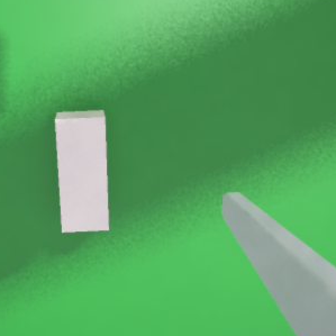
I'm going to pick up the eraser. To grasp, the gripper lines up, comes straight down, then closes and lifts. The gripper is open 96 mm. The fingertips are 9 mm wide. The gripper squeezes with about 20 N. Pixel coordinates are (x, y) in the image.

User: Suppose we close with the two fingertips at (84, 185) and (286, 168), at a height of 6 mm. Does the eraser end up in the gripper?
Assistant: No.
